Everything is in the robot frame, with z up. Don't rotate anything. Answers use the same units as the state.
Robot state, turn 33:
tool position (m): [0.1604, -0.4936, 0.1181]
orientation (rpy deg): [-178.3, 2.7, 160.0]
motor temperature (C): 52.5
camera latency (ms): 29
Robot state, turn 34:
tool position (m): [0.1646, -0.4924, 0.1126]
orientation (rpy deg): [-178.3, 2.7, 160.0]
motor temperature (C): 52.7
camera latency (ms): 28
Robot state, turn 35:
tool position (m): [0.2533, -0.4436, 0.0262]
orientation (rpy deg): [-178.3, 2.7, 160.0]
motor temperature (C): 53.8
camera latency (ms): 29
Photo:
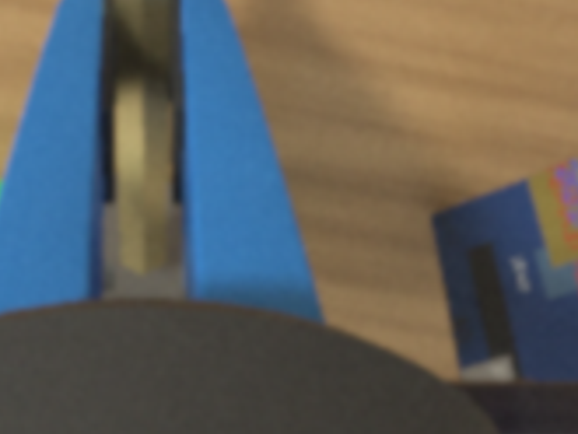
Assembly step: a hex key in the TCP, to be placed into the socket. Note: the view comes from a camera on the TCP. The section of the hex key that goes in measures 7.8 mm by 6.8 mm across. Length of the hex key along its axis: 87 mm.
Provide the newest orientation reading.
[-178.3, 2.7, 160.0]
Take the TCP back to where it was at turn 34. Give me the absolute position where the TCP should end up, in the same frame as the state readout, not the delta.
[0.1646, -0.4924, 0.1126]
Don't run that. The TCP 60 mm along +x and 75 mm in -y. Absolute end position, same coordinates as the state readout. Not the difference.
[0.3133, -0.5186, 0.0262]
